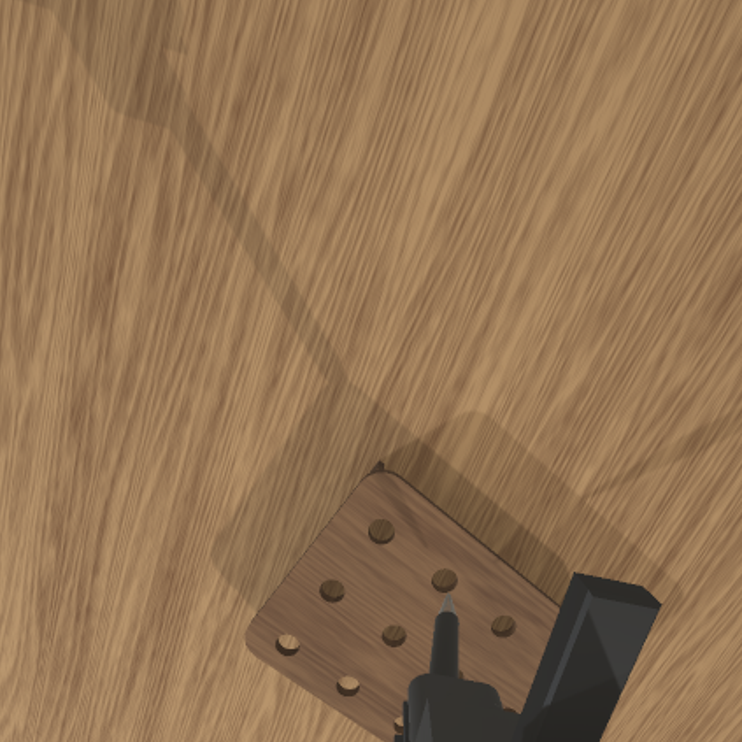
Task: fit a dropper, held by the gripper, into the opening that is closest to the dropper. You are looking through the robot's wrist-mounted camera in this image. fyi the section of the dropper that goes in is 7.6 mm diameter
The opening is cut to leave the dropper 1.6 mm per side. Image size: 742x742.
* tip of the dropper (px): (448, 595)
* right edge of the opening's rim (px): (457, 578)
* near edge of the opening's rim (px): (442, 568)
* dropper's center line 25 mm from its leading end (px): (447, 620)
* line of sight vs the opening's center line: 22.2°
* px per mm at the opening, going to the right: 2.4
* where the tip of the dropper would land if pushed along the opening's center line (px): (446, 582)
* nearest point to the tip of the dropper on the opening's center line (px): (446, 593)
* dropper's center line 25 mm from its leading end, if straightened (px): (453, 623)

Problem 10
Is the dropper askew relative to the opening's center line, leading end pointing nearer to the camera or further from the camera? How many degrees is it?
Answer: further, 3.2°

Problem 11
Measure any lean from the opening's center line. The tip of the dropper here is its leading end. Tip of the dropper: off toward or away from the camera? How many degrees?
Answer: Away, 3.2°

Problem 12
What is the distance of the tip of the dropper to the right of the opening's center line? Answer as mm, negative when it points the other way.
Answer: 0.6
